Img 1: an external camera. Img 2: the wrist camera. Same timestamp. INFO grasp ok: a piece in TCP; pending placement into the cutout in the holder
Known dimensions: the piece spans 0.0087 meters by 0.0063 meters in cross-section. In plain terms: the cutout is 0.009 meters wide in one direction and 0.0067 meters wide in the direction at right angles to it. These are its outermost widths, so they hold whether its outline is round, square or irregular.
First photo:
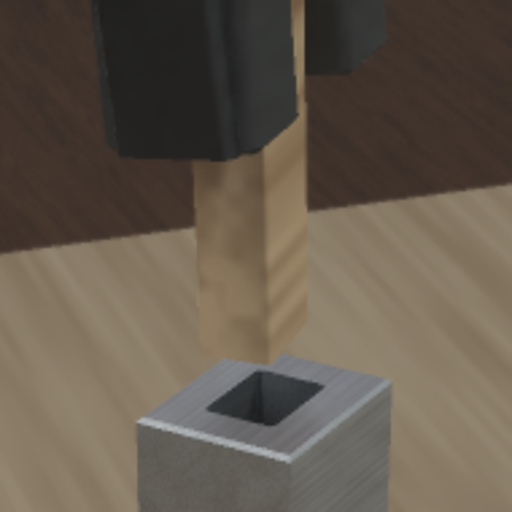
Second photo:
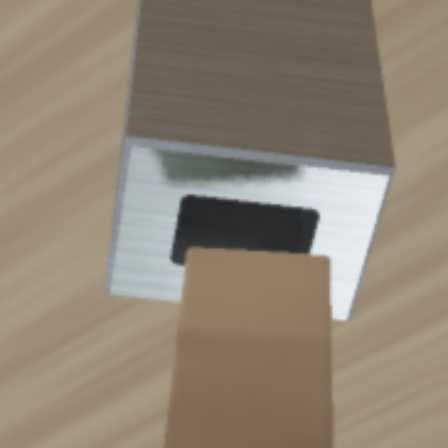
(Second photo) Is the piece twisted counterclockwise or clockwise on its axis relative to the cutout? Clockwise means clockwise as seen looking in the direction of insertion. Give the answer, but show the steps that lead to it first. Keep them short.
Across its tip, its midline runs from (187, 282) to (329, 291)
Matched to the cutout, that would run from (187, 276) to (328, 298)
So it's rolled about 8° counterclockwise
=> counterclockwise

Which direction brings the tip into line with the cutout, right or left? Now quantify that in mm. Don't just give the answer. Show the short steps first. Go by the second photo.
Tip at (257, 287), cutout at (244, 237)
Gap along the axis ≈ 4.9 mm
Pushed straight in, it lands at (256, 223)
Its miss has a component of 12.9 px right
Scale that way ≈ 15.47 px/mm
Offset = 12.9 / 15.47 = 0.8 mm
=> left, 0.8 mm

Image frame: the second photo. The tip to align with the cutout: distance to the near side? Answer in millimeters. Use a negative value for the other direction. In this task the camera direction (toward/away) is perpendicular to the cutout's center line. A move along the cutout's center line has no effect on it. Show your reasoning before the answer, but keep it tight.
The second photo: tip at (257, 287), cutout at (244, 237)
The first photo: tip at (254, 336), cutout at (265, 397)
Let g be the gap along the axis, d the offset away from the second photo's camera, and s the offset to the right in the second photo
s ≈ 0.8 mm
In the second photo it looks 2.8 mm out along the axis: 0.76 g + 0.65 d = 2.8
In the first photo it looks 5.0 mm out along the axis: 0.9 g - 0.16 d + 0.4 s = 5.0
Solving: g = 4.9 mm, d = -1.5 mm
=> -1.5

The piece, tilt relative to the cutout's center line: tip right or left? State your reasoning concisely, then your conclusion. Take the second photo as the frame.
Tip at (257, 287)
10 mm back along its center line: (250, 441)
If it were straight, that would be at (260, 442)
The difference has a component of 10.1 px left
At about 18.61 px/mm, that's 10.1 / 18.61 = 0.5 mm
Its tail end leans asin(0.5 / 10) = 3° that way, so its tip points right
=> right
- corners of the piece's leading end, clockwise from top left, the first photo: (239, 308), (309, 319), (270, 365), (198, 354)
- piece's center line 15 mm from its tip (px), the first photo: (250, 164)
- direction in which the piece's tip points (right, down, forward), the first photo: [0.07, 0.79, 0.61]
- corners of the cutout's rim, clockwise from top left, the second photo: (181, 193), (322, 209), (303, 279), (168, 264)
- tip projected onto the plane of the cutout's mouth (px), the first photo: (254, 391)
